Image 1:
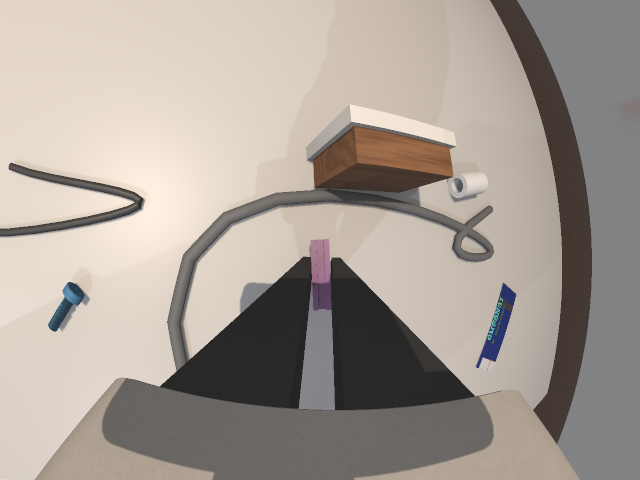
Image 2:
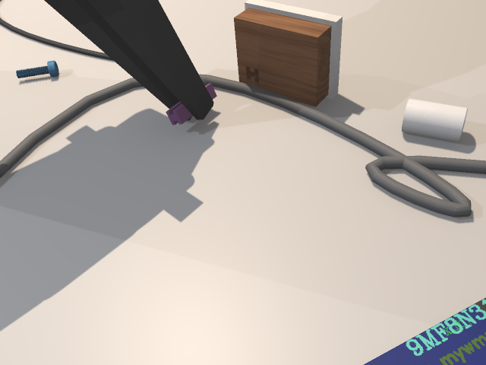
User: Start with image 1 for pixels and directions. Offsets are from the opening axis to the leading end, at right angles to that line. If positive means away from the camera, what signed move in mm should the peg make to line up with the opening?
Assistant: +5.6 mm
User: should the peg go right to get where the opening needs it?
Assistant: yes
